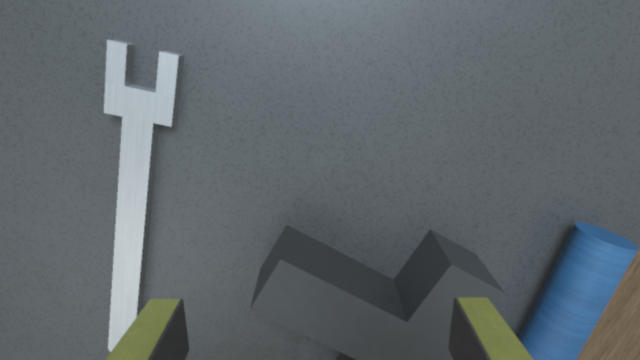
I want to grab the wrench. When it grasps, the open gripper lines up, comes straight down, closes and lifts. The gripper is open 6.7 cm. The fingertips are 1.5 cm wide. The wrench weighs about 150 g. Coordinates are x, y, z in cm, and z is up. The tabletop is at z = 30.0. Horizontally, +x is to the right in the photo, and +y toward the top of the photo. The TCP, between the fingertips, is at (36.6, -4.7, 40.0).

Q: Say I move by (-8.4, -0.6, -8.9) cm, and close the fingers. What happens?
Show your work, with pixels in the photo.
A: Open fingertips: (65, 209) and (209, 209)
Their height above the table: 1.0 cm
Way in: clear.
Between the pads: nothing. They close 0.3 cm short of it.
Answer: The fingers miss it, and close on air.

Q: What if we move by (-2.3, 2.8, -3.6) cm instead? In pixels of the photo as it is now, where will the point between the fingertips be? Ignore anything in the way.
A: (245, 175)

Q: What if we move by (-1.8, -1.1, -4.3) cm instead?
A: (268, 270)

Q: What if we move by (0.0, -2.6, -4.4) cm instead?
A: (318, 305)
